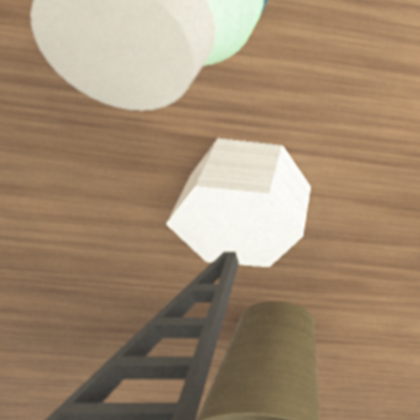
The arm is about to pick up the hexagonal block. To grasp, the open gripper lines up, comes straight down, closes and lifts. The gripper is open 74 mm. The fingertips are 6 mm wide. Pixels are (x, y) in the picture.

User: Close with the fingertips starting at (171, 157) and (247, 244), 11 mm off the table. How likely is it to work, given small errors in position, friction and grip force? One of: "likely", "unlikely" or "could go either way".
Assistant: could go either way
